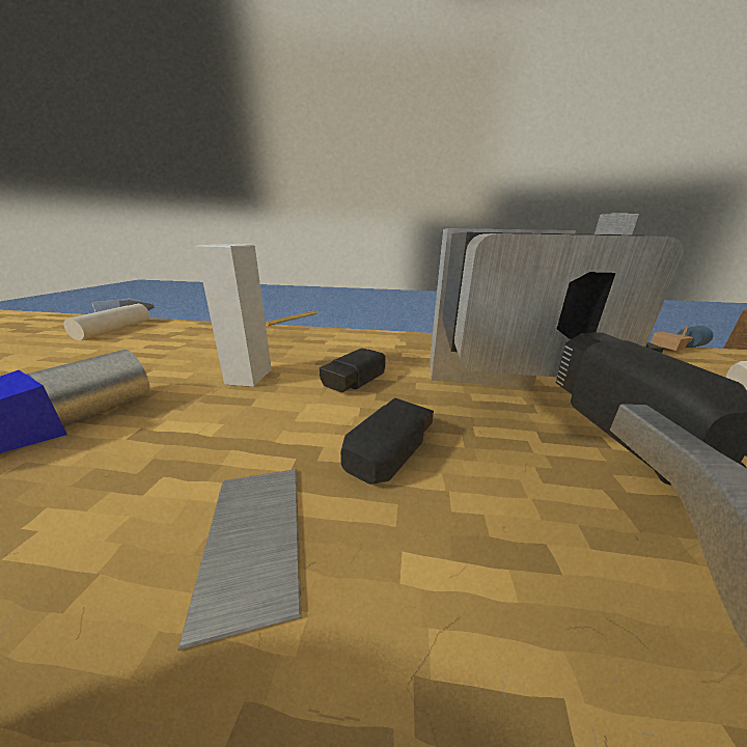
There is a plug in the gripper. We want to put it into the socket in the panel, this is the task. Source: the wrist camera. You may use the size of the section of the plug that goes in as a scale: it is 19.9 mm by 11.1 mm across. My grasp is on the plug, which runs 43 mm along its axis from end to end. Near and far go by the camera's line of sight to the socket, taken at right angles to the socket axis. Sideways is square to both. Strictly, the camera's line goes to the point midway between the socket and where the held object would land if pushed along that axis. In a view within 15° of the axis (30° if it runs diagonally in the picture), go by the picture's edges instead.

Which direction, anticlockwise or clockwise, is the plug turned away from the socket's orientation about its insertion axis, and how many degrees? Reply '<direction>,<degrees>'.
anticlockwise,2
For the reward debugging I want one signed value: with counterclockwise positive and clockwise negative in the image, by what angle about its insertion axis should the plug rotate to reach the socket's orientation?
-2°
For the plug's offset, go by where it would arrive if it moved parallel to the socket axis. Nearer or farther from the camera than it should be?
farther
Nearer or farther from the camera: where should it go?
nearer
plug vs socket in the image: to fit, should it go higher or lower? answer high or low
high
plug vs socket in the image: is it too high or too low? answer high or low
low
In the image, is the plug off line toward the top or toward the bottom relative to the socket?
Toward the bottom
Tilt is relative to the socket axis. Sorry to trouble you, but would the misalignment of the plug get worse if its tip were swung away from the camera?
No
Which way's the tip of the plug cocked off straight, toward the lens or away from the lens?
Toward
